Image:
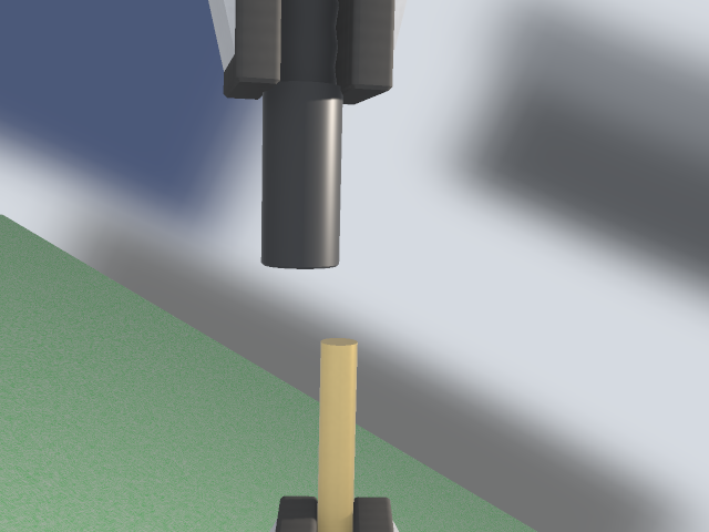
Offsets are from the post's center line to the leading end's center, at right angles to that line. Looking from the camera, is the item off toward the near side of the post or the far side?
Far side
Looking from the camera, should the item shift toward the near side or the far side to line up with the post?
Near side
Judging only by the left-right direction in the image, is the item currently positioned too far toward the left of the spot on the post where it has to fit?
Yes
